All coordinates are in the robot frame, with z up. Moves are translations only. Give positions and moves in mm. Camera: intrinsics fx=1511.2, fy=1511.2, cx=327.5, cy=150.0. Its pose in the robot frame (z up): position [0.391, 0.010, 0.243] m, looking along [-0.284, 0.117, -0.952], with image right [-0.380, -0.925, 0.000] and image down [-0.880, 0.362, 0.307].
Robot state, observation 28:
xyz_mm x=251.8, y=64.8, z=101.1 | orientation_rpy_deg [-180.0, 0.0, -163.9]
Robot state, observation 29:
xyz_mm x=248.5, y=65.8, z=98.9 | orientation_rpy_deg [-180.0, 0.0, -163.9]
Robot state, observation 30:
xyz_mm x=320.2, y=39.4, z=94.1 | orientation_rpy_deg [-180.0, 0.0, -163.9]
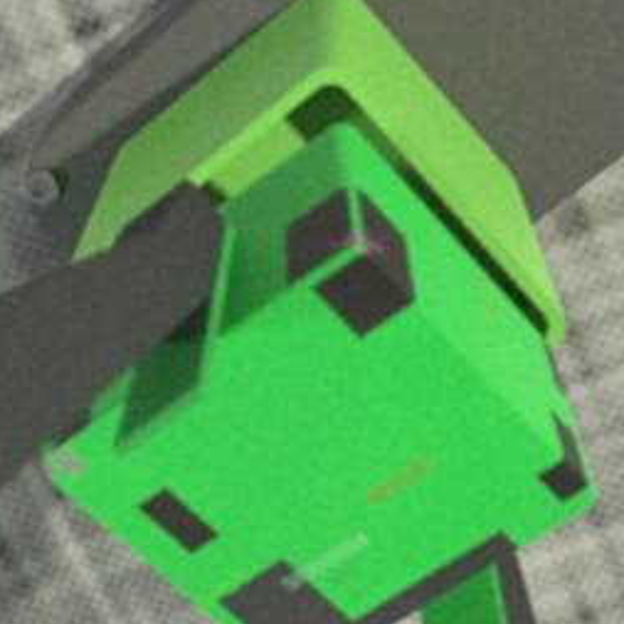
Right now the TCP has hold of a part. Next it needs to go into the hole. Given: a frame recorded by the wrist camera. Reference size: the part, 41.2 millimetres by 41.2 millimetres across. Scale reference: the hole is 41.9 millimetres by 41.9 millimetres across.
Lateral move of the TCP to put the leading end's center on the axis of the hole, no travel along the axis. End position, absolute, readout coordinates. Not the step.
x=320.2, y=39.4, z=94.1

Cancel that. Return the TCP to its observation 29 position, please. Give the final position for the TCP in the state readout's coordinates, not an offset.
x=248.5, y=65.8, z=98.9

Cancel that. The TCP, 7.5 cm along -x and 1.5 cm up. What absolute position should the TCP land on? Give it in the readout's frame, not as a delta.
x=245.2, y=39.4, z=109.1
